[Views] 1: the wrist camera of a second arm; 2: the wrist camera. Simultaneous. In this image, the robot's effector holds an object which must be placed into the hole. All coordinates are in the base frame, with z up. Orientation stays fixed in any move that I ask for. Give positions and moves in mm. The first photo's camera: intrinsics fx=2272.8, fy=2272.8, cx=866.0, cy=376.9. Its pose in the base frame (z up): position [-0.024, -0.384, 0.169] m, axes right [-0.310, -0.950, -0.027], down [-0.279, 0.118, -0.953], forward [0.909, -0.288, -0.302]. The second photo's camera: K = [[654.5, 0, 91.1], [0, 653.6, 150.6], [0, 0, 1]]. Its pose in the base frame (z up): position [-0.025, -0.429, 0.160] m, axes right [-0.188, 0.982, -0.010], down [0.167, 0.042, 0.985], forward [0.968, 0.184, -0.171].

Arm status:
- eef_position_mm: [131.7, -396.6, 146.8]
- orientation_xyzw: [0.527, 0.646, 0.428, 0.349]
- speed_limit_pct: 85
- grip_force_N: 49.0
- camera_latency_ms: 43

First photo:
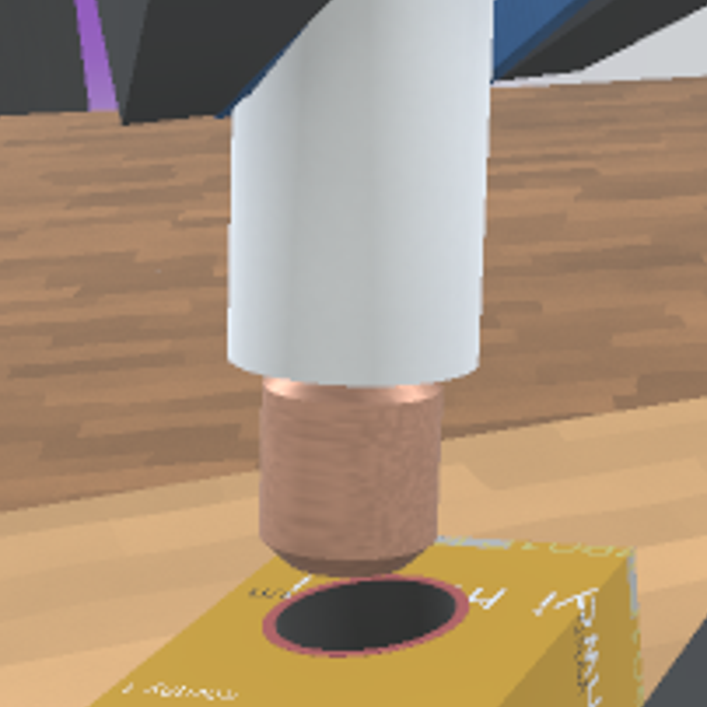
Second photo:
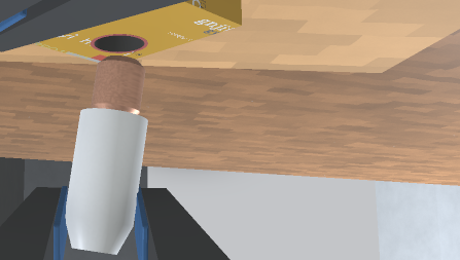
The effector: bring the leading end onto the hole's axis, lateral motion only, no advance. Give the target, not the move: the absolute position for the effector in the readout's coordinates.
[131.5, -397.5, 146.8]
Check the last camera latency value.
43 ms
